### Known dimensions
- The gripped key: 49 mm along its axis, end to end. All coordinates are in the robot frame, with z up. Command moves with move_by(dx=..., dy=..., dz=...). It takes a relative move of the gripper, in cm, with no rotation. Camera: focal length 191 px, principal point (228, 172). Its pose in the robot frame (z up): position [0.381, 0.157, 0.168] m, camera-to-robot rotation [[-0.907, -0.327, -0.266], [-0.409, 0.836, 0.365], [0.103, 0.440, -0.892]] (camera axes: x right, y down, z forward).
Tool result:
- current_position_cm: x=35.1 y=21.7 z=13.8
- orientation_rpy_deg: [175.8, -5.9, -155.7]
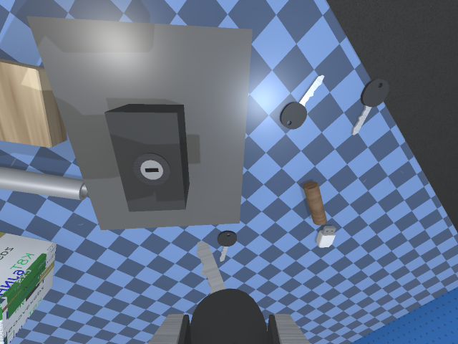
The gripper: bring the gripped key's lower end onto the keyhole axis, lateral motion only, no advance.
move_by(dx=3.4, dy=-0.7, dz=0.0)

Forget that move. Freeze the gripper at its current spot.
move_by(dx=0.0, dy=0.0, dz=0.0)

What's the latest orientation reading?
[175.8, -5.9, -155.7]
